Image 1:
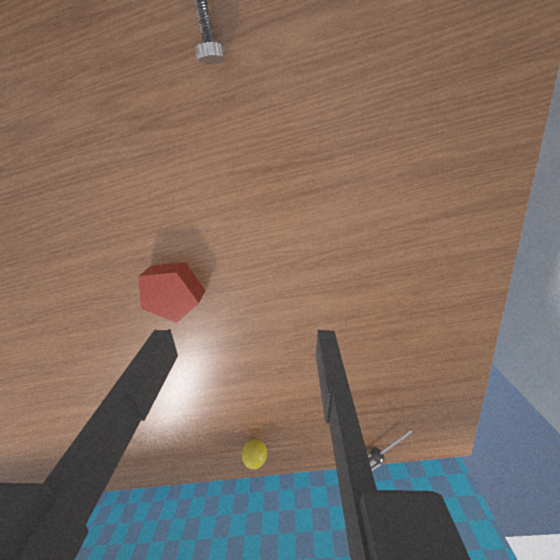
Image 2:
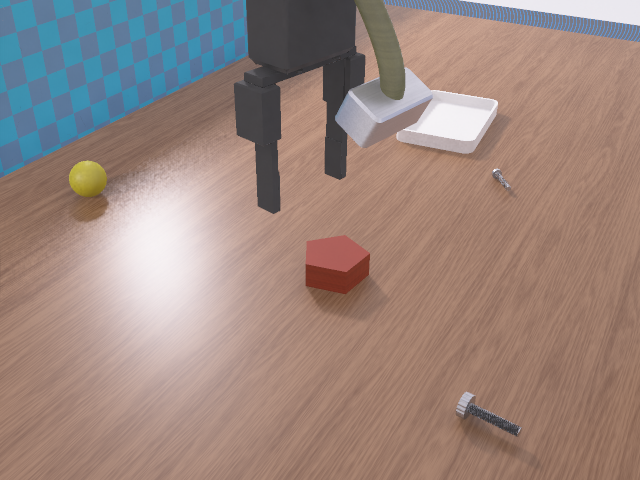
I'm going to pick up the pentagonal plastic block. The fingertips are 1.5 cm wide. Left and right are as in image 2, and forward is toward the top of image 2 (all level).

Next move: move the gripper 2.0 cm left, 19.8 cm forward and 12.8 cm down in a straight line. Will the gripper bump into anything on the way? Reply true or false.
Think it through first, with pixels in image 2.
Path of the gripper's tip: (303, 191) to (288, 208)
Height above the table: 15.2 cm to 2.4 cm
Nothing is in the way.
Answer: false
